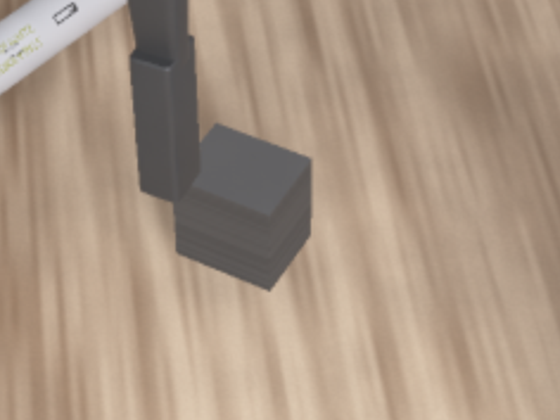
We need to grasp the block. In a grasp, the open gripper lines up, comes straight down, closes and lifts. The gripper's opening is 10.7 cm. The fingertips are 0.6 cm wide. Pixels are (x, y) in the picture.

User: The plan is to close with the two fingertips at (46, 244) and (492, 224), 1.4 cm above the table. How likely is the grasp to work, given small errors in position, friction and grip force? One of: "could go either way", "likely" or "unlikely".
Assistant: unlikely
